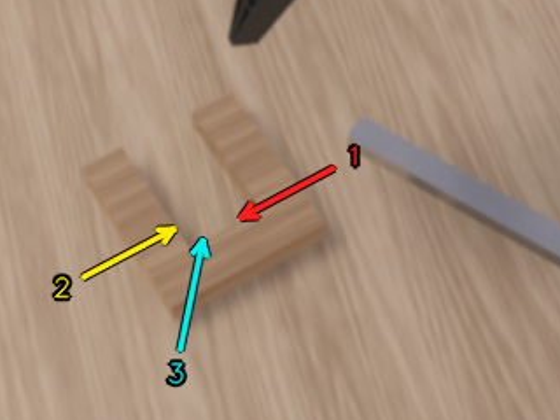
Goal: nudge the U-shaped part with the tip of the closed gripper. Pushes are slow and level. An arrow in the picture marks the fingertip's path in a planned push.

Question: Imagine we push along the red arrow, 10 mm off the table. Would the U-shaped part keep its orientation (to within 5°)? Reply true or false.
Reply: false
